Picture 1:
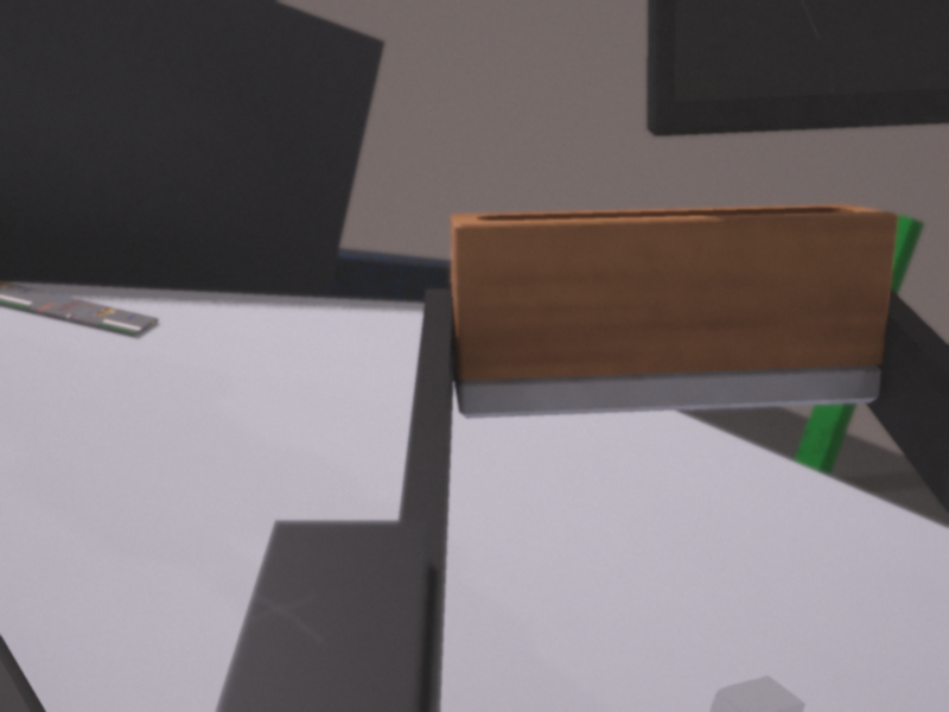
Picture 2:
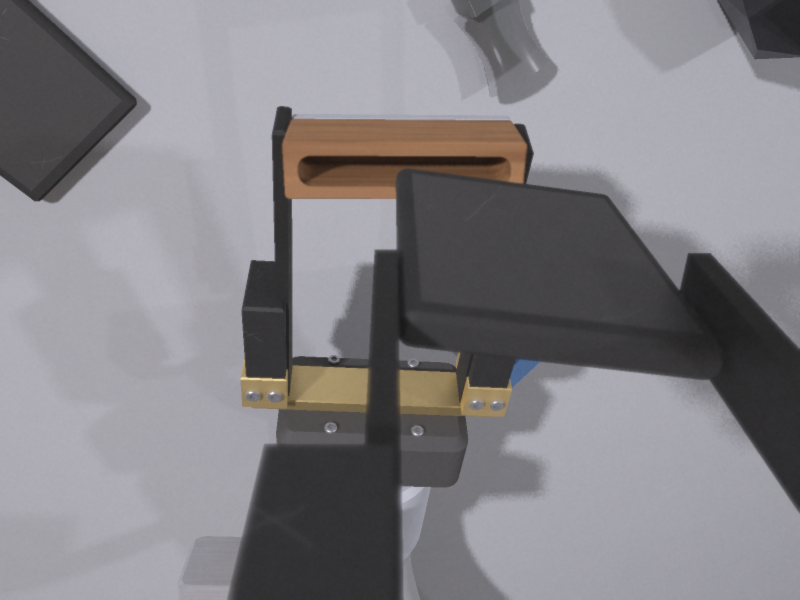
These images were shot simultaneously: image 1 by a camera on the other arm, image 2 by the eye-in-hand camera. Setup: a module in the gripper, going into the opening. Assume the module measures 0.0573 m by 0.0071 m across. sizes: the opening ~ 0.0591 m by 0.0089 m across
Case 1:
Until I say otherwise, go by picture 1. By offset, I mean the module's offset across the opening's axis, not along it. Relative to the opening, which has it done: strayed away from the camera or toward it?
away
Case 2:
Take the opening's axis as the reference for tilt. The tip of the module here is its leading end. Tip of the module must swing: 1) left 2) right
1
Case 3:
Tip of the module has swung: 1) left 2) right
2
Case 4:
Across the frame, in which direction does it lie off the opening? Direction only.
right
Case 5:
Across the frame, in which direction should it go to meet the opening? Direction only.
left
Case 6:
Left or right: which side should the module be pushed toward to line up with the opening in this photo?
left
